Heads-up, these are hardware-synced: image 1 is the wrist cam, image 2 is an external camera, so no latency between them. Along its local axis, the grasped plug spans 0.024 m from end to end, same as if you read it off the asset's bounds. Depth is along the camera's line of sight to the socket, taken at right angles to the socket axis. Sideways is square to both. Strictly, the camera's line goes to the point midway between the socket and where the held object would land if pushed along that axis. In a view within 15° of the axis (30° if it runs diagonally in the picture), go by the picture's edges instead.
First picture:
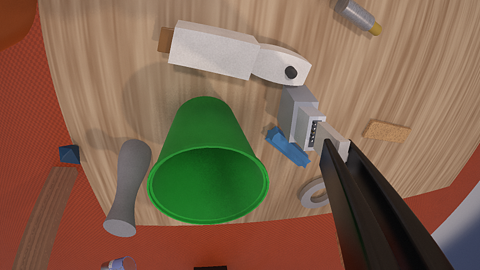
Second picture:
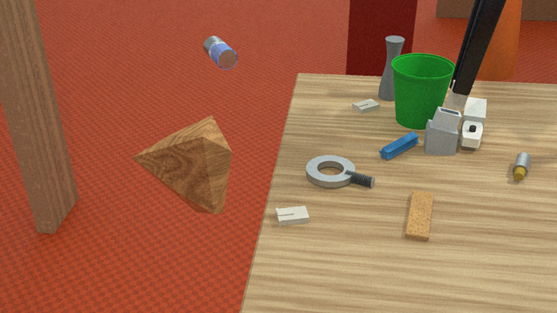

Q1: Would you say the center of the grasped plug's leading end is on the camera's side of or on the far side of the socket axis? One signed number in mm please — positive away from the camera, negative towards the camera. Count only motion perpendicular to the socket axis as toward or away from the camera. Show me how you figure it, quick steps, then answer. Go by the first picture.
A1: The first picture: tip at (319, 134), socket at (314, 134)
The second picture: tip at (453, 107), socket at (449, 111)
Let g be the gap along the axis, d the offset away from the first picture's camera, and s the offset downward in the first picture
s ≈ -1.4 mm
In the first picture it looks 2.0 mm out along the axis: 0.6 g + 0.8 d + 0.01 s = 2.0
In the second picture it looks 4.8 mm out along the axis: 0.92 g - 0.37 d + 0.16 s = 4.8
Solving: g = 5.0 mm, d = -1.2 mm
Answer: -1.2
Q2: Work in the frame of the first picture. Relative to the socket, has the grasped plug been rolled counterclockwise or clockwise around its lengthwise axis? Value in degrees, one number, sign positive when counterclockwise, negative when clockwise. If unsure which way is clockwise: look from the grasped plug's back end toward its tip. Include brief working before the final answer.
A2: Across its tip, its midline runs from (317, 147) to (321, 121)
Matched to the socket, that would run from (316, 147) to (322, 121)
So it's rolled about 2° counterclockwise
Answer: 2
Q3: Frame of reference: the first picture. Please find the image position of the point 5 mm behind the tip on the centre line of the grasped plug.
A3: (323, 139)
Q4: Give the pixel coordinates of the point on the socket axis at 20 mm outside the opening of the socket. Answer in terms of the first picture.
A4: (331, 151)
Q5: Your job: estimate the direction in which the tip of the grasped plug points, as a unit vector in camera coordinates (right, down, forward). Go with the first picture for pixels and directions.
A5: [-0.15, -0.44, 0.89]
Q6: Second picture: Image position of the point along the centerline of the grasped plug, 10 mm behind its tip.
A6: (457, 97)
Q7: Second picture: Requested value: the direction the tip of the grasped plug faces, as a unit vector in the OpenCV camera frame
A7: [-0.19, 0.82, 0.54]
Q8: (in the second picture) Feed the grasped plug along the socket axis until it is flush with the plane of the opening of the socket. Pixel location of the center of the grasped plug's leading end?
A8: (451, 112)
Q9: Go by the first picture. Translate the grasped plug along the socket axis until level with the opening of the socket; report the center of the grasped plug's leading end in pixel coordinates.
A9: (315, 130)
